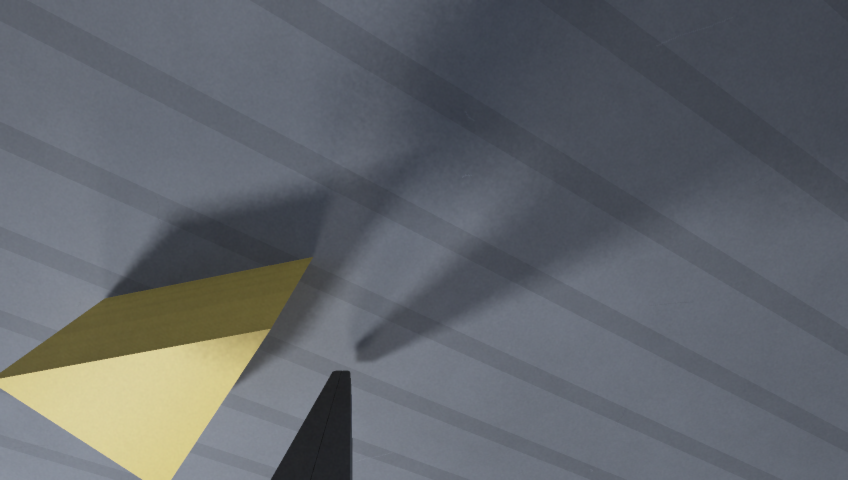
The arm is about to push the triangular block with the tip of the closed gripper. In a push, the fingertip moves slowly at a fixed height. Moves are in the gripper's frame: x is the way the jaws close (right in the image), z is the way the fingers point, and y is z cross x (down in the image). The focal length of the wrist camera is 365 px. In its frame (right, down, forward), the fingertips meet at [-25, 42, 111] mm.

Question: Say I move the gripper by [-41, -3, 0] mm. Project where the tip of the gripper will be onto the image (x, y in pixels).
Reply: [204, 368]

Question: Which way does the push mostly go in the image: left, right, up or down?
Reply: left

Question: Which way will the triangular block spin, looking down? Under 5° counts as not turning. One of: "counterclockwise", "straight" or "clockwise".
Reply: clockwise
